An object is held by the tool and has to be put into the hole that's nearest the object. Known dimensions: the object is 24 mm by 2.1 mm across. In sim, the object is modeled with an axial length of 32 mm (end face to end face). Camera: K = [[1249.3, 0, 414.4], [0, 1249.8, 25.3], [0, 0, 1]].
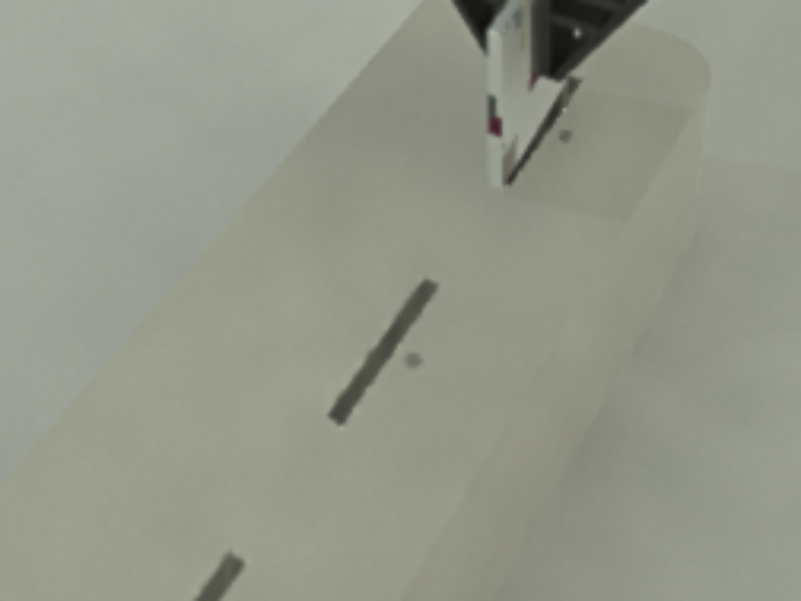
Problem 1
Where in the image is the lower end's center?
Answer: (528, 132)
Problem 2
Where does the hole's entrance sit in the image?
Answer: (540, 126)
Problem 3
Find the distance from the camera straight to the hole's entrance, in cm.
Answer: 19.5 cm
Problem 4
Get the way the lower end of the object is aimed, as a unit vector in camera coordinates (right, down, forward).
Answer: [0.05, 0.72, 0.70]
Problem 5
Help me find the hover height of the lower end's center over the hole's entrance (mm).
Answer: 1.1
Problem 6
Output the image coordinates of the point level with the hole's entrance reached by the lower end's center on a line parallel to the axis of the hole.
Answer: (528, 137)
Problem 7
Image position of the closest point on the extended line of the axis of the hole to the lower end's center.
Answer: (540, 122)
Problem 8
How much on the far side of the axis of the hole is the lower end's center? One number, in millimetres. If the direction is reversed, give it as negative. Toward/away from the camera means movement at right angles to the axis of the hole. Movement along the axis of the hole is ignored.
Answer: -2.1
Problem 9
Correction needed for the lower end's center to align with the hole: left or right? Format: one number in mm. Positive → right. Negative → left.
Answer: 1.8
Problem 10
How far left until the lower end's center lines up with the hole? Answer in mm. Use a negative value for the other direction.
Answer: -1.8
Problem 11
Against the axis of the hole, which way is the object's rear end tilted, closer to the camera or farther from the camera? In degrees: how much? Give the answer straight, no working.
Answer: 1° closer
